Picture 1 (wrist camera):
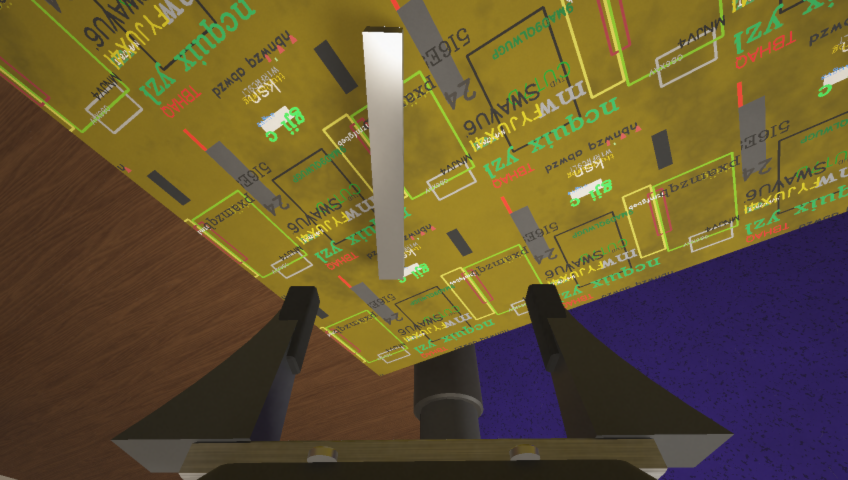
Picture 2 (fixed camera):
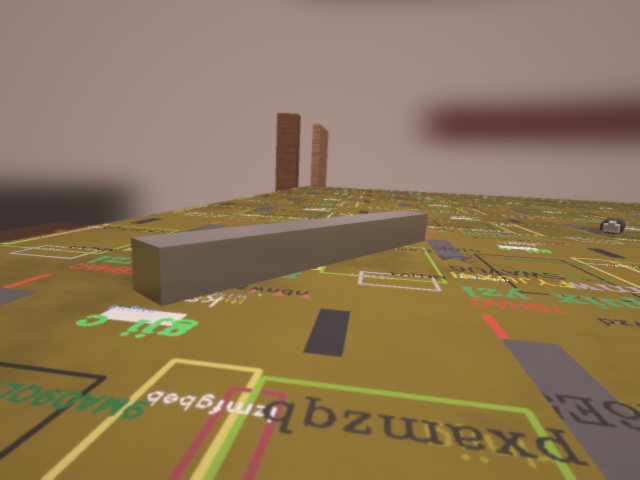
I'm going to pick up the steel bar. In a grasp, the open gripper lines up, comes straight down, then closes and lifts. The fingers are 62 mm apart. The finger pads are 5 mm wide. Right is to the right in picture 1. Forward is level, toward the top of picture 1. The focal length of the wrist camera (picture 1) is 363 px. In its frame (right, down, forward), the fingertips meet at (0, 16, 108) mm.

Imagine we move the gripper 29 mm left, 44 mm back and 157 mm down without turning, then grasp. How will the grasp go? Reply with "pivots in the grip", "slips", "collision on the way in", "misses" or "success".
success

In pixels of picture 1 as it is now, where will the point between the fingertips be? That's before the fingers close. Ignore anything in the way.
(380, 172)

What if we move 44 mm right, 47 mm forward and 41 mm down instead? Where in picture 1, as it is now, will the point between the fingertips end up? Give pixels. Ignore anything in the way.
(564, 87)

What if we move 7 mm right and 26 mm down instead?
(442, 238)

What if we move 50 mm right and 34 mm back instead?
(562, 357)

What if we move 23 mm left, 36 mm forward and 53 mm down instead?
(355, 110)
